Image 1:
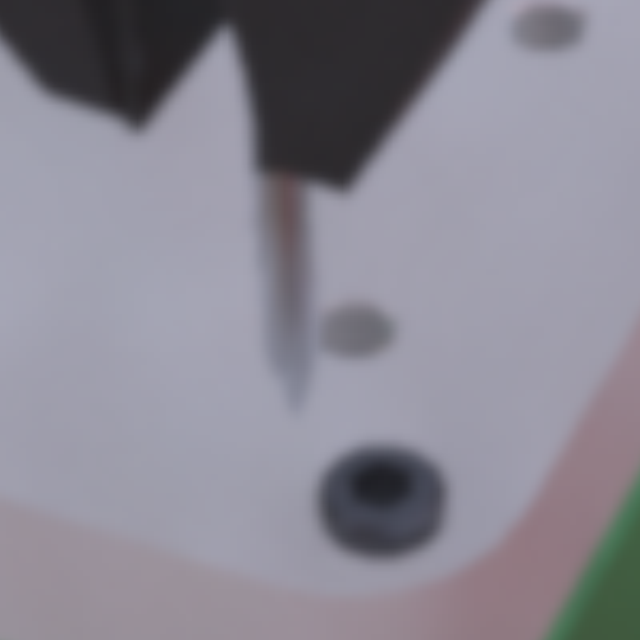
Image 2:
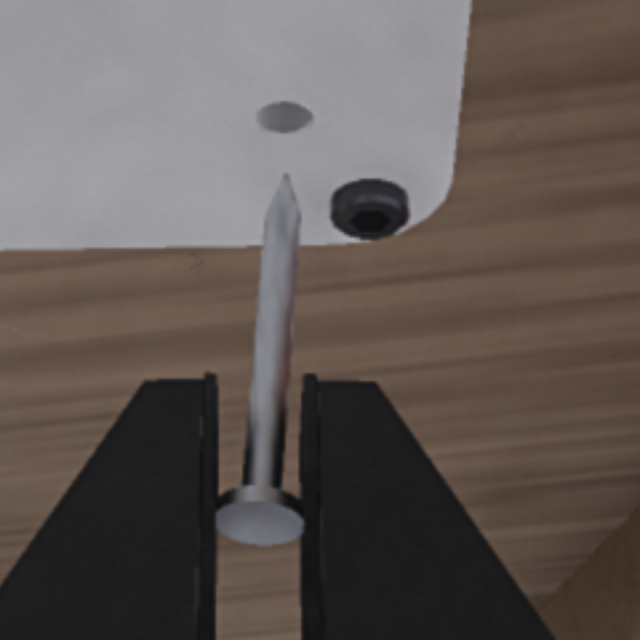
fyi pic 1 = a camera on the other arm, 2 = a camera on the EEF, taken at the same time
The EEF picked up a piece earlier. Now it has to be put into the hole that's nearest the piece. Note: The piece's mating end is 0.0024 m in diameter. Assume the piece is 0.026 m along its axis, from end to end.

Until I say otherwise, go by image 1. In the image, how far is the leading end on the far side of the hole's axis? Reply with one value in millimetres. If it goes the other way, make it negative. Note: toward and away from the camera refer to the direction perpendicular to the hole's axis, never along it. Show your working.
Image 1: leading end at [297, 415], hole at [354, 327]
Image 2: leading end at [286, 174], hole at [283, 119]
Let g be the gap along the axis, d the offset away from image 1's camera, and s the offset to the right in image 1
s ≈ -2.6 mm
In image 1 it looks -3.6 mm out along the axis: 0.71 g + 0.71 d + 0.01 s = -3.6
In image 2 it looks 3.7 mm out along the axis: 0.8 g - 0.53 d - 0.28 s = 3.7
Solving: g = 0.2 mm, d = -5.3 mm
So: -5.3

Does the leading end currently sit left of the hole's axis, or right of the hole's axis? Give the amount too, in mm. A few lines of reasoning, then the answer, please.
Leading end at [297, 415], hole at [354, 327]
Gap along the axis ≈ 0.2 mm
Pushed straight in, it lands at [297, 418]
Its miss has a component of 61.4 px left
Scale that way ≈ 23.26 px/mm
Offset = 61.4 / 23.26 = 2.6 mm
So: left, 2.6 mm

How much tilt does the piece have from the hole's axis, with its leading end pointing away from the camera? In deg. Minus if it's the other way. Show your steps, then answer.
Leading end at [297, 415]
10 mm back along its center line: [283, 229]
If it were straight, that would be at [288, 246]
The difference has a component of 18.5 px away from the camera
At about 16.85 px/mm, that's 18.5 / 16.85 = 1.1 mm
Its back end leans asin(1.1 / 10) = 6° that way, so its leading end points toward the camera
So: -6

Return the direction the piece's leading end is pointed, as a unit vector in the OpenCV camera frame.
[0.06, 0.74, 0.67]

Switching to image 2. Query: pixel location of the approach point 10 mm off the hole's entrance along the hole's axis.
[284, 252]

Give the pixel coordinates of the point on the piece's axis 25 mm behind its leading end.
[260, 504]

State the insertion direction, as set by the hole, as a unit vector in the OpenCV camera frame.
[0.01, -0.85, 0.52]

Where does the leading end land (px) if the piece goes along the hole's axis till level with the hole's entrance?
[286, 172]

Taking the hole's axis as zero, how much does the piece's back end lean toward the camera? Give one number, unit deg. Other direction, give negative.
5
